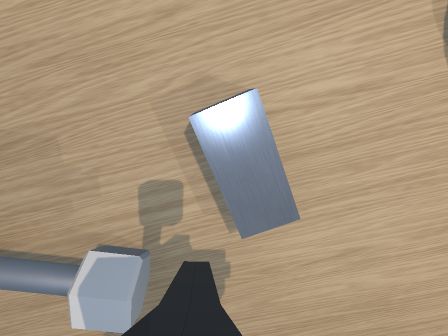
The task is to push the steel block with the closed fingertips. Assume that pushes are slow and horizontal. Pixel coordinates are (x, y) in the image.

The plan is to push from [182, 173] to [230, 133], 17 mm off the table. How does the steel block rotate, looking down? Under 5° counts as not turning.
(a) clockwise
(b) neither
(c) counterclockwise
a
